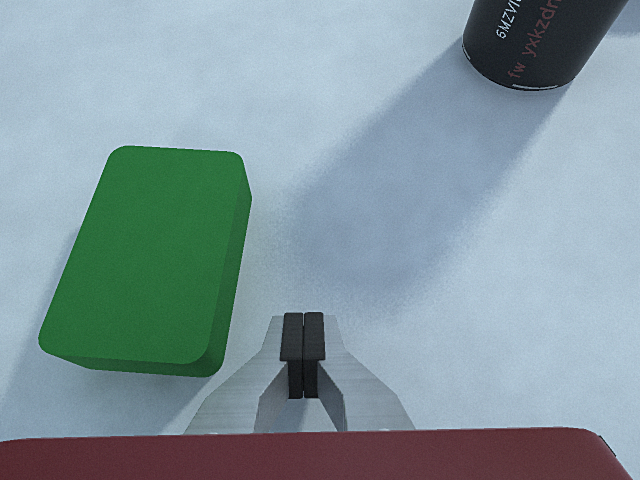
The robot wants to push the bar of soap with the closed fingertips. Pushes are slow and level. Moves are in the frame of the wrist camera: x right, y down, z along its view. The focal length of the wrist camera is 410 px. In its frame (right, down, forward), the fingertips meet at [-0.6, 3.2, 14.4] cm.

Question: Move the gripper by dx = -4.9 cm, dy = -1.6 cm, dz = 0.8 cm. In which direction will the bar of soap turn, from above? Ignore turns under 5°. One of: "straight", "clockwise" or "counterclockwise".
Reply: clockwise

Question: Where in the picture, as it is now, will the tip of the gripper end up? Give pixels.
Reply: [171, 283]

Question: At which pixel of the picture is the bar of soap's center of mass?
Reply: [163, 254]
